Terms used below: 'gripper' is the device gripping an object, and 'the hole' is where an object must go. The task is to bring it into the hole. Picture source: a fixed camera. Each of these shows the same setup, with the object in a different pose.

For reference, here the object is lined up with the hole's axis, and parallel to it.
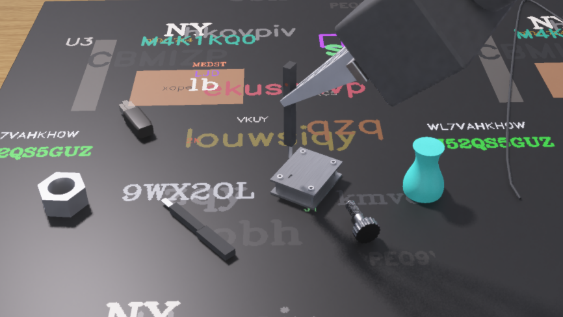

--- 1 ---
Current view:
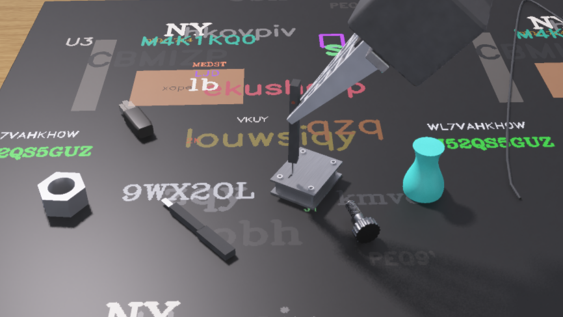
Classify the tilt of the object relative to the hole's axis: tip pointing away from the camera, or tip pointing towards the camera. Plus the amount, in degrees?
1.0° towards

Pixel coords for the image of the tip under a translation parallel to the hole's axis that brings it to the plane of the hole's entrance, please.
(293,181)

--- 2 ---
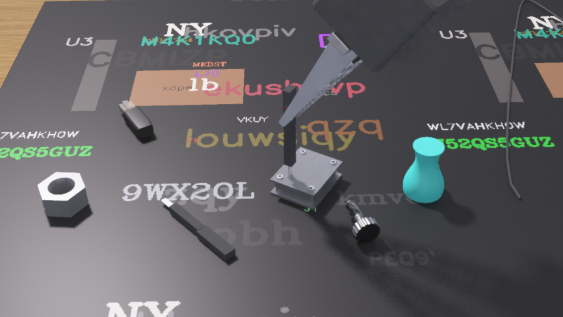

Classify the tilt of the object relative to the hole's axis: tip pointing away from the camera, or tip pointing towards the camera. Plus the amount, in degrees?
0.3° away

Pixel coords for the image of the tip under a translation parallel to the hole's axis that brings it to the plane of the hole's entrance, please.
(290,176)

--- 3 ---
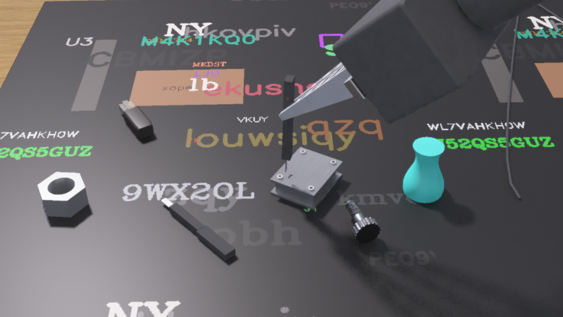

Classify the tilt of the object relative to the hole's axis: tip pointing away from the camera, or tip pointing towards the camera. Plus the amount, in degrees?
2.3° towards

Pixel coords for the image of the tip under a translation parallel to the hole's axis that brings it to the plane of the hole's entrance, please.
(286,180)
